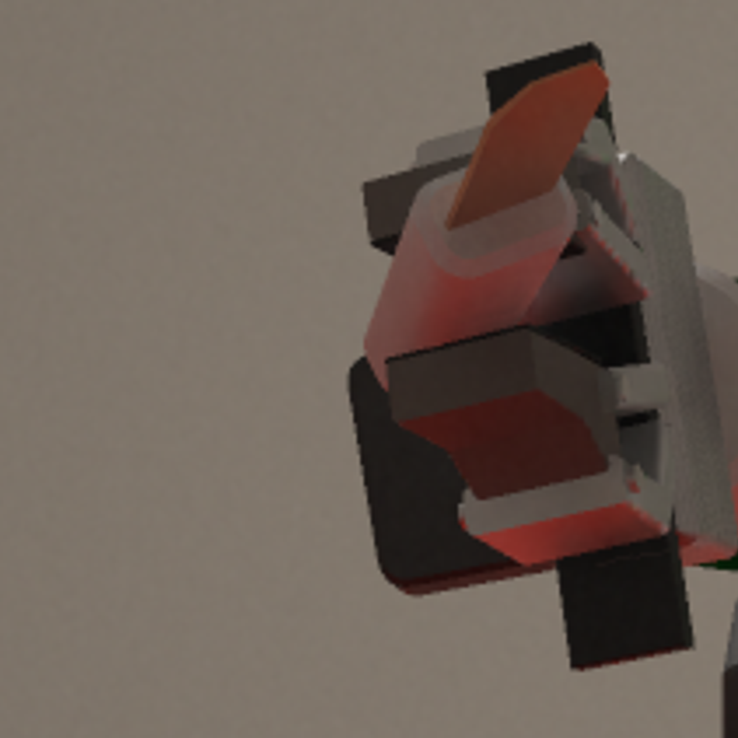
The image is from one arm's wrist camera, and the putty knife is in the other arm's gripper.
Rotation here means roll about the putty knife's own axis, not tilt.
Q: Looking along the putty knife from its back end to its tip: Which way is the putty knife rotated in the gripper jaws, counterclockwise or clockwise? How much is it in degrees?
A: 18.2 deg clockwise
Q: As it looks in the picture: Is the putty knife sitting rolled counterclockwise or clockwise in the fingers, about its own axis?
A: counterclockwise
